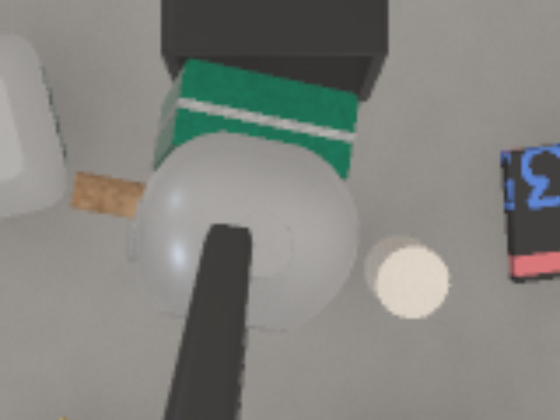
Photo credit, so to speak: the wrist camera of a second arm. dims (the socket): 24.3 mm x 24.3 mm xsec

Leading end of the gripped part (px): (255, 94)
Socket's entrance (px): (274, 80)
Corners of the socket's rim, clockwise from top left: (175, 56), (374, 56), (357, 100), (191, 100)
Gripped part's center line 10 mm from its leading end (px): (244, 167)
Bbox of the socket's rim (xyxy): [175, 56, 374, 100]
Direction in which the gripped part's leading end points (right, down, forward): [0.15, -0.99, 0.05]
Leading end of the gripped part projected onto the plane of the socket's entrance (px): (255, 80)
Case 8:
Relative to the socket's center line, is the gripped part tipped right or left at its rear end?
Left
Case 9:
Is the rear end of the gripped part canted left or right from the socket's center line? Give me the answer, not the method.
Left
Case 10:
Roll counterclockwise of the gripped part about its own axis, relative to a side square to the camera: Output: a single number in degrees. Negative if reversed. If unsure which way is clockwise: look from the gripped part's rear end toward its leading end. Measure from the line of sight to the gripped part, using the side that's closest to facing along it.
-10.0
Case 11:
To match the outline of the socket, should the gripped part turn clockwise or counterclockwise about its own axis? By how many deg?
13.1 deg counterclockwise
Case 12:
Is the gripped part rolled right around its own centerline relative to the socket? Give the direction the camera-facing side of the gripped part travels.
Yes
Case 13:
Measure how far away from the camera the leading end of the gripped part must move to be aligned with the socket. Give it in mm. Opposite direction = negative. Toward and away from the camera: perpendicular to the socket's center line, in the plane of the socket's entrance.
-0.1
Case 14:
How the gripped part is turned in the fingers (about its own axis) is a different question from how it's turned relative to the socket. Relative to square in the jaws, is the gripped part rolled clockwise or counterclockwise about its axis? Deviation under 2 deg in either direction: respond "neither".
Clockwise
